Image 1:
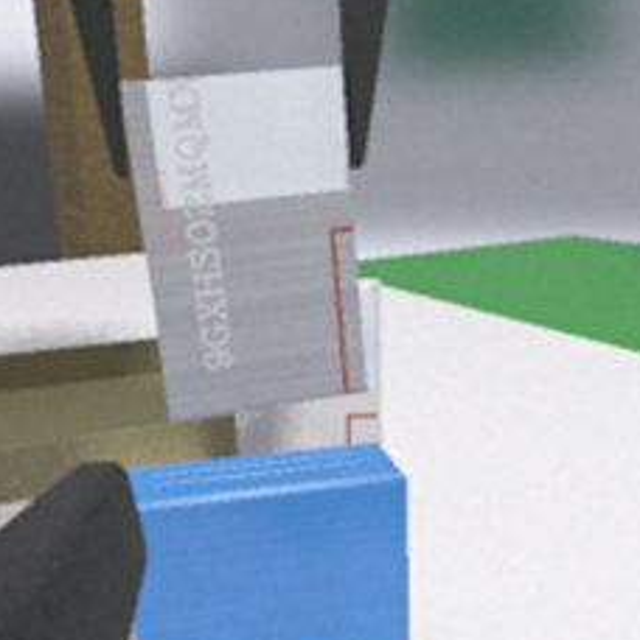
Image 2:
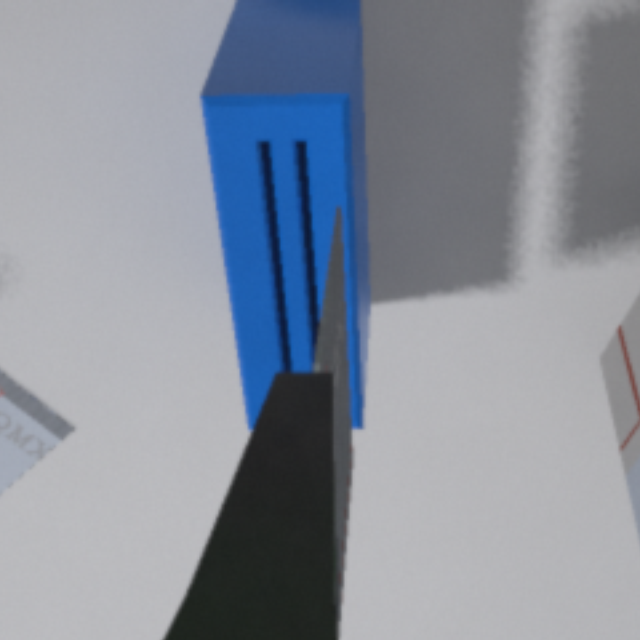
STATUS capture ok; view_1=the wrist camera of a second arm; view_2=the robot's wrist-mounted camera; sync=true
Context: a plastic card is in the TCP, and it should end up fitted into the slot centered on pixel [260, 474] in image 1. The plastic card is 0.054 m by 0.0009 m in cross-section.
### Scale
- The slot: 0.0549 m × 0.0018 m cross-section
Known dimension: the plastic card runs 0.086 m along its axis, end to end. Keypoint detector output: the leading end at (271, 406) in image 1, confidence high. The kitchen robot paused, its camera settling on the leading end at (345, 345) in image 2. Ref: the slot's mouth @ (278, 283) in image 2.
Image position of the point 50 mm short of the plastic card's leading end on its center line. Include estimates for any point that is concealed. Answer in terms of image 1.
(249, 222)
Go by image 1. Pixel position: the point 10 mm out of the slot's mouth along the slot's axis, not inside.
(258, 438)
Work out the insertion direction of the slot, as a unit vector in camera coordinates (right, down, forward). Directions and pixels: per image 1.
[0.02, 0.96, 0.29]
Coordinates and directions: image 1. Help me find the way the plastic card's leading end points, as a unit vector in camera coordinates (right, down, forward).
[0.08, 0.95, 0.30]
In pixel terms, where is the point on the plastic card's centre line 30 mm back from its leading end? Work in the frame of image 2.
(337, 429)
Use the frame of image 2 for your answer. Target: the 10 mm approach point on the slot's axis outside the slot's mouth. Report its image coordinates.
(274, 309)
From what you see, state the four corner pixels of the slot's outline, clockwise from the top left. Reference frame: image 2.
(259, 146), (269, 146), (294, 396), (286, 396)
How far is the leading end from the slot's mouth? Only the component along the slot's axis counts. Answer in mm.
14 mm
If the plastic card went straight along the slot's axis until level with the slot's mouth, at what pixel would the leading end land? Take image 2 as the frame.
(348, 309)
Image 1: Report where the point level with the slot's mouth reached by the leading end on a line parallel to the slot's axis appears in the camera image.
(273, 453)
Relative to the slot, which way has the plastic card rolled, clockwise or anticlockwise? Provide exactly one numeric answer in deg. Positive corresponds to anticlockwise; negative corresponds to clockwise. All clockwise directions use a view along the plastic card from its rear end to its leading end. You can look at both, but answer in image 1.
0
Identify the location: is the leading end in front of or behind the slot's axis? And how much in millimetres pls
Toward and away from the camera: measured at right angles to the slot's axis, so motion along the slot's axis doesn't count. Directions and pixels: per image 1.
Behind, 15 mm
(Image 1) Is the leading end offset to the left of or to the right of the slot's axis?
Right
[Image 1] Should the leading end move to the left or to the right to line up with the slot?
Left
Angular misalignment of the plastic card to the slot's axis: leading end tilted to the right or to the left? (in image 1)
Right
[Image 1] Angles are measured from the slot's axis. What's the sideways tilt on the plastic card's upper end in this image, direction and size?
Left, 3°
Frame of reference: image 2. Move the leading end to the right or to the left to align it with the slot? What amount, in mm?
Left, 15 mm
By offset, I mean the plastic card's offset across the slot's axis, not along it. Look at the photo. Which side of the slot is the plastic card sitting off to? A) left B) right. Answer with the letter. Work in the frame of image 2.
B
